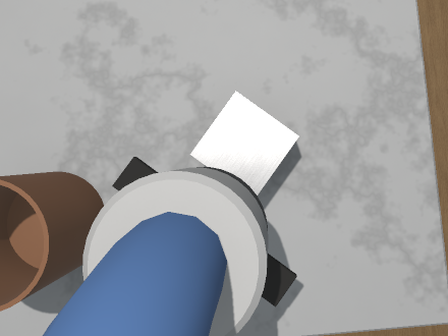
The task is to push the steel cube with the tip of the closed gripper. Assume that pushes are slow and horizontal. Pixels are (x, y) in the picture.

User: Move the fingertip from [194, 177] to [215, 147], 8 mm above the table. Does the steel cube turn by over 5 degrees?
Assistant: Yes.
